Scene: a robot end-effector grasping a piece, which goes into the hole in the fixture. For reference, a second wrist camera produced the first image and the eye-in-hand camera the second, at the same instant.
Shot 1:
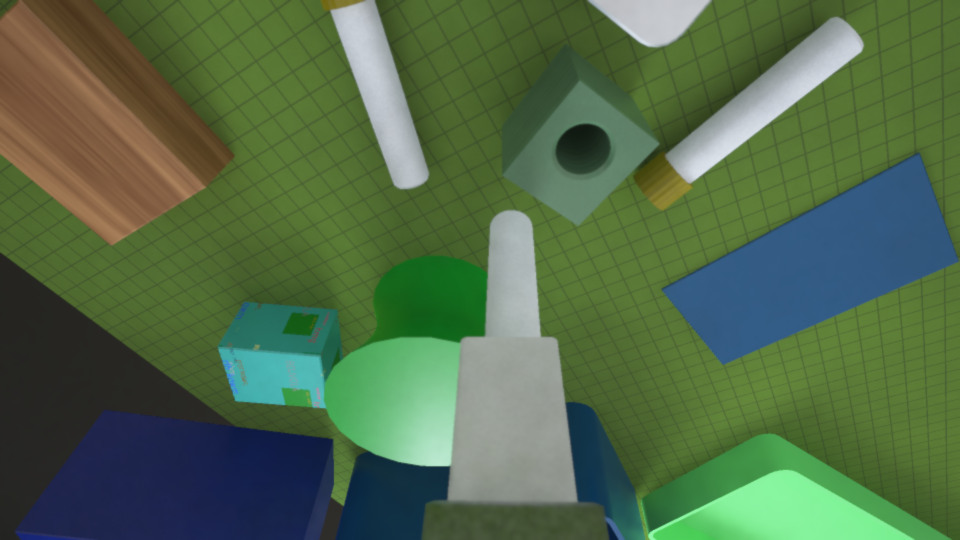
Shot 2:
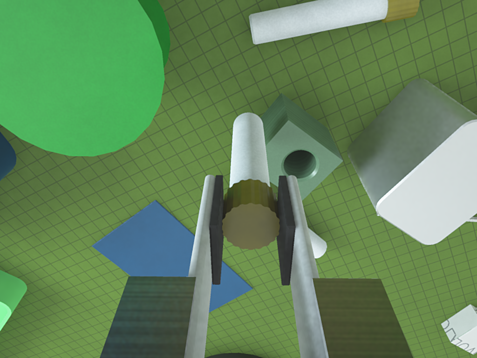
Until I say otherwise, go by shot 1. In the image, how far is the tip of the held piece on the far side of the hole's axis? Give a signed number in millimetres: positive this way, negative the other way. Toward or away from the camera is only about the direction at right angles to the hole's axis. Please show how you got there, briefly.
Shot 1: tip at x=511, y=226, hole at x=583, y=151
Shot 2: tip at x=248, y=125, hole at x=300, y=165
Let g be the gap along the axis, d the offset away from shot 1's camera, and s the offset to the right in shot 1
s ≈ -24.2 mm
In shot 1 it looks 14.8 mm out along the axis: 0.44 g + 0.88 d + 0.16 s = 14.8
In shot 2 it looks -23.0 mm out along the axis: 0.51 g - 0.11 d + 0.85 s = -23.0
Solving: g = -0.2 mm, d = 21.3 mm
Answer: 21.3
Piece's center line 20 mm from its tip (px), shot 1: x=511, y=265
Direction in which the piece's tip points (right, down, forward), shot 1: [0.04, -0.61, 0.79]
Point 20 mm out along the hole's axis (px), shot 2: x=306, y=188
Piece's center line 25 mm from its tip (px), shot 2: x=248, y=151
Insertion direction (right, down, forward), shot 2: [0.01, -0.52, 0.85]
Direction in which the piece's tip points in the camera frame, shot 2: [0.01, -0.51, 0.86]
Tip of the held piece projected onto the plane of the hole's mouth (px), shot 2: x=248, y=125
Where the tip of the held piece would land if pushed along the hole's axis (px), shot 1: x=511, y=226

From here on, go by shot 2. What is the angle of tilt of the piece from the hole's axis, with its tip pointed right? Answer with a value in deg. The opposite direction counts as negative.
0
